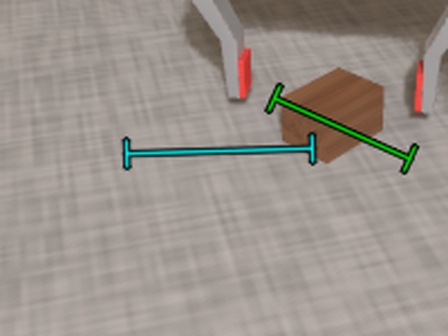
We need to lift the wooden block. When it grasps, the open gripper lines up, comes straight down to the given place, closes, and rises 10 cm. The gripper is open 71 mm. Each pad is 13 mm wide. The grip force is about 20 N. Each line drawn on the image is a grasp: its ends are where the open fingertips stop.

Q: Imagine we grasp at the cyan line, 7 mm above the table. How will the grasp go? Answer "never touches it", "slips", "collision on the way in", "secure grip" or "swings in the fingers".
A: collision on the way in
